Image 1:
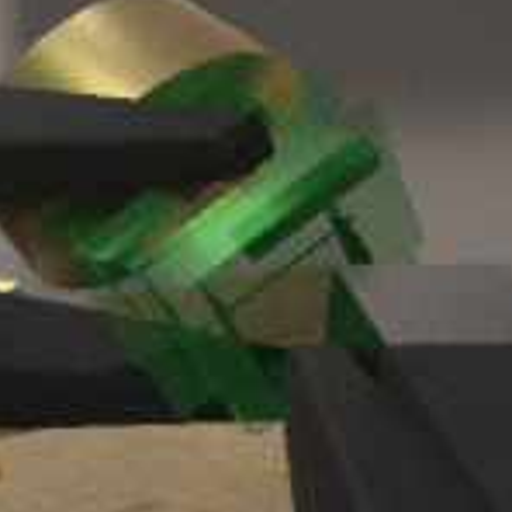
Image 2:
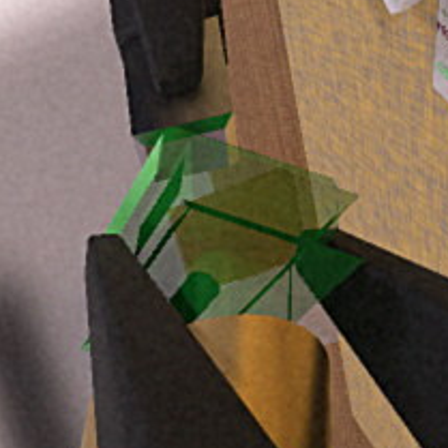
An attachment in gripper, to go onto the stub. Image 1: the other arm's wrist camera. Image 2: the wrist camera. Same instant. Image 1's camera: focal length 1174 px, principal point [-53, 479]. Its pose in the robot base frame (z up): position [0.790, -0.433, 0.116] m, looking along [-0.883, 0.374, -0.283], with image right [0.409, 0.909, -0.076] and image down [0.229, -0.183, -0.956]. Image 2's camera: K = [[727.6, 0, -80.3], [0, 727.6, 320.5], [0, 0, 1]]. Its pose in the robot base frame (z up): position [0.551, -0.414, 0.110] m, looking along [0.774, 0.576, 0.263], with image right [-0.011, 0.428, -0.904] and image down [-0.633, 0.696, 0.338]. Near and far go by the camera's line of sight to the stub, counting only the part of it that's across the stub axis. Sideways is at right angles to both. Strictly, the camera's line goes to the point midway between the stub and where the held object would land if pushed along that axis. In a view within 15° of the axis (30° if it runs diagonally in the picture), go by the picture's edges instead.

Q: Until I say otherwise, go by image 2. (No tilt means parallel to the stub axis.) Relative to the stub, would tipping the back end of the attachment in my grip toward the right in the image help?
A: Yes
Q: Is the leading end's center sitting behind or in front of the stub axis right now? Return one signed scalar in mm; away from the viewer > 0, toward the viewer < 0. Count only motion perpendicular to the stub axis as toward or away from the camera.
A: -6.7
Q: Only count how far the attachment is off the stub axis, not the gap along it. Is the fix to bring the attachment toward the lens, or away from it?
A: Away from the lens, 6.7 mm.
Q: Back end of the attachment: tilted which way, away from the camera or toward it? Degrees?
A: Toward the camera, 21°
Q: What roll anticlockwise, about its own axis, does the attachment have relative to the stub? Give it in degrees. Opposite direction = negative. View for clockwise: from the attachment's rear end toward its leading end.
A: -32
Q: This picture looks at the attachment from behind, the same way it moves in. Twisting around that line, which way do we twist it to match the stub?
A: Counterclockwise.
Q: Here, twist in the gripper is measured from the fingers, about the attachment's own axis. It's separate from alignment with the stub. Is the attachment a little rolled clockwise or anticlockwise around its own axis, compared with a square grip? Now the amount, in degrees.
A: 13° clockwise
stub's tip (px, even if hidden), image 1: [400, 334]
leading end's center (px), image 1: [311, 306]
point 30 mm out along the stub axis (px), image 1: [340, 250]
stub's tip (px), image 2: [188, 157]
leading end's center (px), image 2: [210, 211]
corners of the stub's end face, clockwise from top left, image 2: [144, 147], [224, 128], [229, 166], [155, 182]
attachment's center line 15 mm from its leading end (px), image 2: [205, 271]
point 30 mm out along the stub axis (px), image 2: [208, 295]
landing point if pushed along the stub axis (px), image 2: [199, 136]
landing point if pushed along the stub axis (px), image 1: [340, 356]
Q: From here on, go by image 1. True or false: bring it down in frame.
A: False
